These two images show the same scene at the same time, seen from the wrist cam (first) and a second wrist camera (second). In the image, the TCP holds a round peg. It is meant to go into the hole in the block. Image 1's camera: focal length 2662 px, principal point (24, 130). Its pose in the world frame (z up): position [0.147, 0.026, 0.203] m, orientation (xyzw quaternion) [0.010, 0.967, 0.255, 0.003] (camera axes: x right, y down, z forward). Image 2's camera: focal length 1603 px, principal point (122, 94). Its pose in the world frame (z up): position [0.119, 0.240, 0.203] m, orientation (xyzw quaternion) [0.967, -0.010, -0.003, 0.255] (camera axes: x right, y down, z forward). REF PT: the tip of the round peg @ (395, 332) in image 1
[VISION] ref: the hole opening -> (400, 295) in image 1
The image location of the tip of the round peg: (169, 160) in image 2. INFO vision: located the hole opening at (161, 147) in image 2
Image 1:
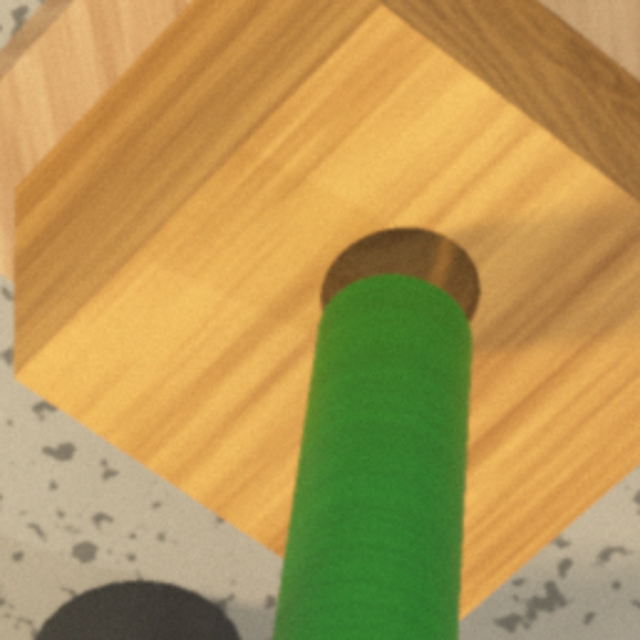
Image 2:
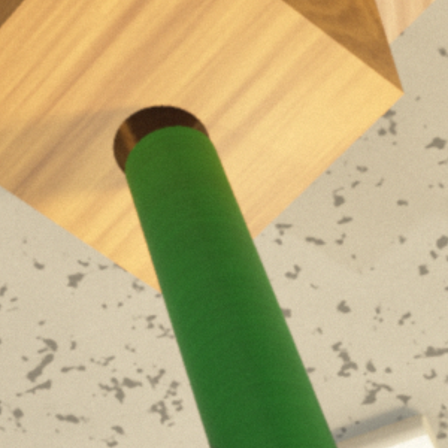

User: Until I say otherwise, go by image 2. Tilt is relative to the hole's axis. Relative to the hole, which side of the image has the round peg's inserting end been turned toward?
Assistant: Left
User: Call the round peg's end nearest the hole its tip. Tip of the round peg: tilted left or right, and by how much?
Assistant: Left by 10°
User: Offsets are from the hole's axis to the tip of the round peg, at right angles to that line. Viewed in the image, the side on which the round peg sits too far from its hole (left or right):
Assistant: Right
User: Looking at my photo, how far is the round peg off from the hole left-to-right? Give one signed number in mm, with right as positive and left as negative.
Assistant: +1 mm
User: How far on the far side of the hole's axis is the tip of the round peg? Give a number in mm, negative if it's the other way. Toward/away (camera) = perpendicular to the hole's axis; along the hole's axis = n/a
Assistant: -1
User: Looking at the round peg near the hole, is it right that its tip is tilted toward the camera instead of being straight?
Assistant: Yes
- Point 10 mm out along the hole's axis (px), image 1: (417, 370)
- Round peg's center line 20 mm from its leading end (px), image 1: (380, 485)
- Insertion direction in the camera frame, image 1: [0.00, -0.49, 0.87]
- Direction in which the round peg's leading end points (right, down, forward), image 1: [0.17, -0.45, 0.87]
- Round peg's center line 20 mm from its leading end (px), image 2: (205, 260)
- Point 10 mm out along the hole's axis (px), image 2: (163, 191)
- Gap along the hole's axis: 4 mm
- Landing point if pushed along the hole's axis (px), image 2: (168, 143)
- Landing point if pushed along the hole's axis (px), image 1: (388, 302)
